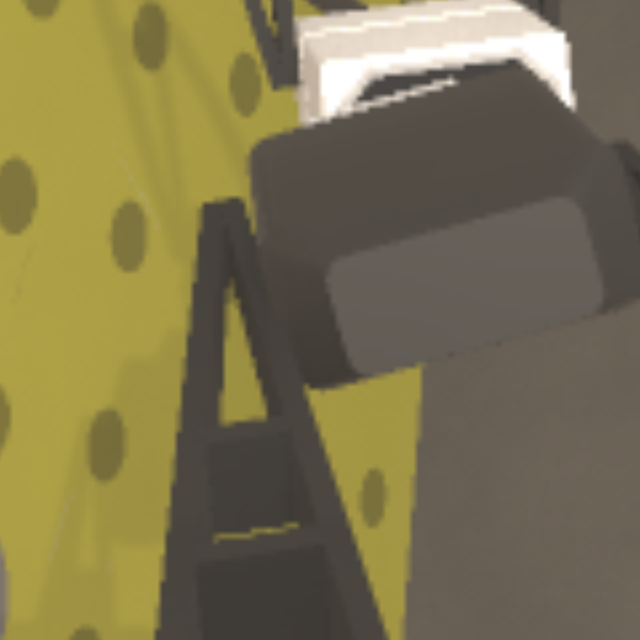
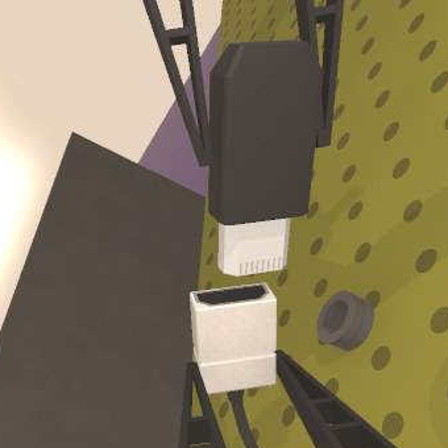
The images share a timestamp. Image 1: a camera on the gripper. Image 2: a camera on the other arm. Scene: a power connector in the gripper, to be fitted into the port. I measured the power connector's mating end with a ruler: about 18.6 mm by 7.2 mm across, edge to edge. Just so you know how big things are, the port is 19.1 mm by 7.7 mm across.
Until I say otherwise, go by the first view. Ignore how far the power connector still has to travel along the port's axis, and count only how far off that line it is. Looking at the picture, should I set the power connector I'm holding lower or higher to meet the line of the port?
higher
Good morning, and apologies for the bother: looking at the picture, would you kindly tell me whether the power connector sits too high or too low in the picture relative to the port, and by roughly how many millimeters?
Too low, by 1.1 mm
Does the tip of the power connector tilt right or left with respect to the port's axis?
right
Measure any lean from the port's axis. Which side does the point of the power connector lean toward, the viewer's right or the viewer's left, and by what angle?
The viewer's right, 3°
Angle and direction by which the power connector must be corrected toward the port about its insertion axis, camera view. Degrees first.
9° clockwise
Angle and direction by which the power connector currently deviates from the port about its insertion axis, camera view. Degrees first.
9° counterclockwise
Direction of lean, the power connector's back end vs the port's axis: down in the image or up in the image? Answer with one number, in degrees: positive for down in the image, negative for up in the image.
-1
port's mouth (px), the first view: (449, 109)
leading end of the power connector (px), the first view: (390, 137)
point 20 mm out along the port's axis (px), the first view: (490, 153)
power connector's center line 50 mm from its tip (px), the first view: (455, 266)
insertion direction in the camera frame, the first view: [-0.04, -0.13, 0.99]
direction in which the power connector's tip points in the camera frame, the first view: [0.02, -0.11, 0.99]
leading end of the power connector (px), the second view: (254, 268)
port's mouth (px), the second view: (232, 295)
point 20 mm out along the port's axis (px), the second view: (229, 227)
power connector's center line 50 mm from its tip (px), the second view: (266, 70)
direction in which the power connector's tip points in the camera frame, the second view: [0.02, 0.86, 0.51]
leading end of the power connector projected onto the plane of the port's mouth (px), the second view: (254, 292)
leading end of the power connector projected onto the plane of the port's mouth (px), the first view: (379, 121)
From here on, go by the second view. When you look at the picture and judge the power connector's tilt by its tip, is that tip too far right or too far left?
The tip is too far left.
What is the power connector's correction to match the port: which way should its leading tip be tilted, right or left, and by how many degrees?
Right, 4 degrees
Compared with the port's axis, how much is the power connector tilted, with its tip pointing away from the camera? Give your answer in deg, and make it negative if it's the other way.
1
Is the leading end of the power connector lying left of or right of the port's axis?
right
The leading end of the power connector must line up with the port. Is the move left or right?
left
